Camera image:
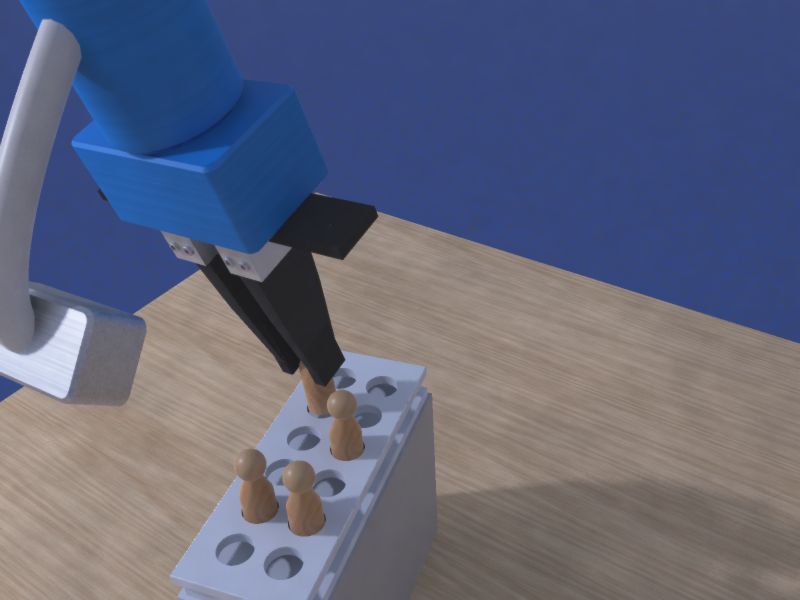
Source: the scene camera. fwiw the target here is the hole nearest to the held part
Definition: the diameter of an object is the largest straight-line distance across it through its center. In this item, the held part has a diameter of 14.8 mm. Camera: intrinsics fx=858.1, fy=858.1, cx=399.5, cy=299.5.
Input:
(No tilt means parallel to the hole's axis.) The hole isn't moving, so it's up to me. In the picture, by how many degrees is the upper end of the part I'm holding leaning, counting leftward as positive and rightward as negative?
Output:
4°
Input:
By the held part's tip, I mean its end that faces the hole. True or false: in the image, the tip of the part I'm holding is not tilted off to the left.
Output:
True
